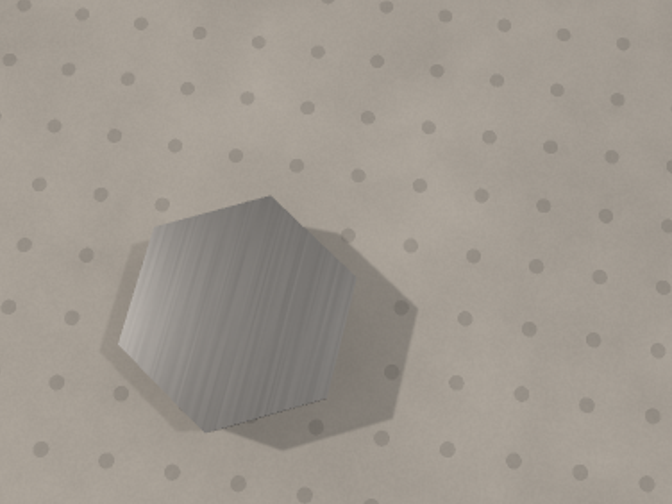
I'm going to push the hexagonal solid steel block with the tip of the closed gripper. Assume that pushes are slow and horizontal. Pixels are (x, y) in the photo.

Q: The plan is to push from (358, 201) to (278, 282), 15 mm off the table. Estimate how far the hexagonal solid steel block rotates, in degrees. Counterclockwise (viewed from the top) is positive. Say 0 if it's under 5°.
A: 0
